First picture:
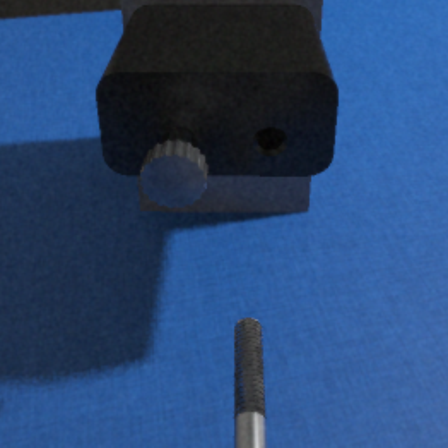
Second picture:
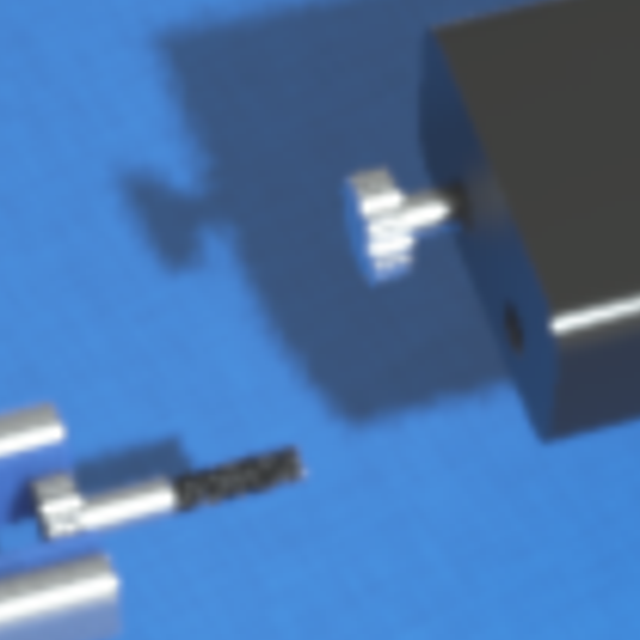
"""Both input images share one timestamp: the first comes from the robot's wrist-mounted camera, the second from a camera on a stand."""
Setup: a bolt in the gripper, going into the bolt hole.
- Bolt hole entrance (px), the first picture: (270,141)
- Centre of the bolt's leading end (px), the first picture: (248,326)
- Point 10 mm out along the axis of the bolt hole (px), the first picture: (272,168)
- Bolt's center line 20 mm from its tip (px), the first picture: (250,428)
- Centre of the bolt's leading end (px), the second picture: (299,463)
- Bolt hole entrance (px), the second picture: (513,328)
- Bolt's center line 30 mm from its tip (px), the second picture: (92,516)
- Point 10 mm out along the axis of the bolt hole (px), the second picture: (442,346)
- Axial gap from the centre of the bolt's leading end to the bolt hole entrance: 28 mm
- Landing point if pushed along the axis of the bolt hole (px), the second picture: (489,414)
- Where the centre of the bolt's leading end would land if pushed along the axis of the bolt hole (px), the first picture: (246,229)

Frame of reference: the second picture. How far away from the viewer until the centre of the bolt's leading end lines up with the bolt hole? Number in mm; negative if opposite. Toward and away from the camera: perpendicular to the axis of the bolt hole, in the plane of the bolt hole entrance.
-26

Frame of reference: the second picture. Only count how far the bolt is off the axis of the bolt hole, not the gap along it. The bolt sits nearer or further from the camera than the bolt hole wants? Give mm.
Further, 26 mm.
